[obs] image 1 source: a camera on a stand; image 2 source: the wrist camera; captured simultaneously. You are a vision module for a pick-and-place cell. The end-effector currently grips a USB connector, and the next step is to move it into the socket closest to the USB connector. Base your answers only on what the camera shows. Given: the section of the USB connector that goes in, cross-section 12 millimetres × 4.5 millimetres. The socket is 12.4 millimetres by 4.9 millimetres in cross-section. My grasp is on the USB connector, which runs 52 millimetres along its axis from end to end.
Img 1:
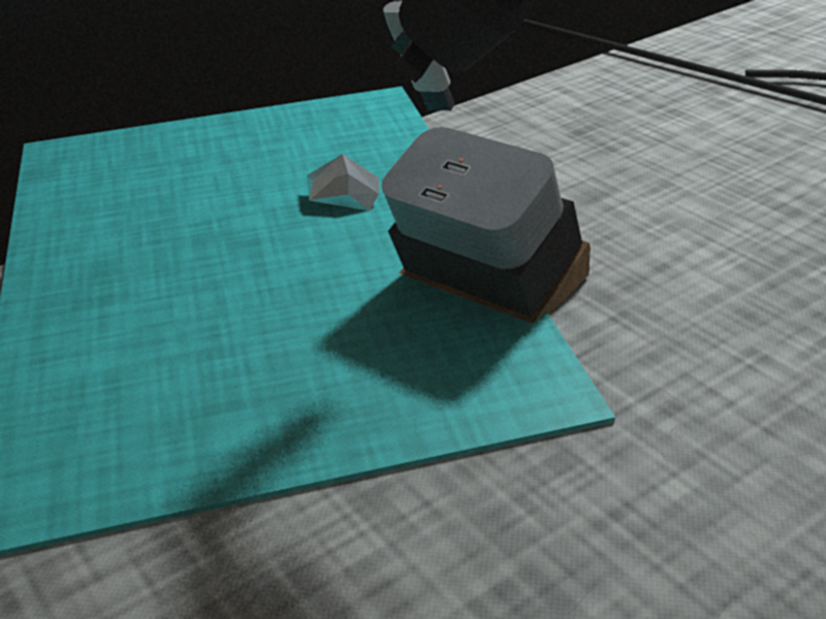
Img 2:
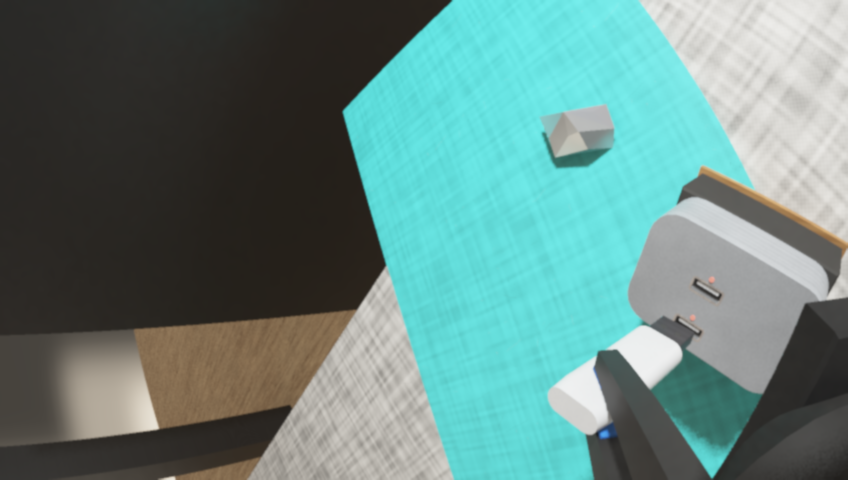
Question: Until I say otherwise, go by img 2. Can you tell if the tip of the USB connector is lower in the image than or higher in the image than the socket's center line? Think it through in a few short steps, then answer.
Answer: Leading end at (677, 329), socket at (706, 291)
Gap along the axis ≈ 34.7 mm
Pushed straight in, it lands at (710, 286)
Its miss has a component of 5.9 px toward the top of the picture
Scale that way ≈ 2.43 px/mm
Offset = 5.9 / 2.43 = 2.4 mm
Final answer: Higher
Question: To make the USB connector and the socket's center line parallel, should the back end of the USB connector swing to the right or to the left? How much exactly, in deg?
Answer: Right, 6°
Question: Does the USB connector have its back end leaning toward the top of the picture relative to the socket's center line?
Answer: Yes
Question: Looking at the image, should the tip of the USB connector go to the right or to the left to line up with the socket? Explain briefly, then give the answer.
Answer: Leading end at (677, 329), socket at (706, 291)
Gap along the axis ≈ 34.7 mm
Pushed straight in, it lands at (710, 286)
Its miss has a component of 2.8 px to the right
Scale that way ≈ 2.56 px/mm
Offset = 2.8 / 2.56 = 1.1 mm
Final answer: Left
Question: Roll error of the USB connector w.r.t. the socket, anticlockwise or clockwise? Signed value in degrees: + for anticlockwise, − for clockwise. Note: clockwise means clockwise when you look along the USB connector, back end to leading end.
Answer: 9
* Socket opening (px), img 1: (455, 167)
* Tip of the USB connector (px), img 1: (441, 107)
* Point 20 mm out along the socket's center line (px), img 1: (445, 135)
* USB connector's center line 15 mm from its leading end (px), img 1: (430, 80)
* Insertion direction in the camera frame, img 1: [0.27, 0.60, 0.75]
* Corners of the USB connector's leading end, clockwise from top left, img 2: (663, 314), (695, 332), (690, 344), (659, 326)
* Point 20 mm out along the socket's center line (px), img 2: (688, 314)
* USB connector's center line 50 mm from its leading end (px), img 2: (576, 407)
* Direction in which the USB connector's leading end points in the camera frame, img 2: [0.83, -0.23, 0.50]
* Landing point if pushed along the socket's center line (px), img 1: (459, 164)
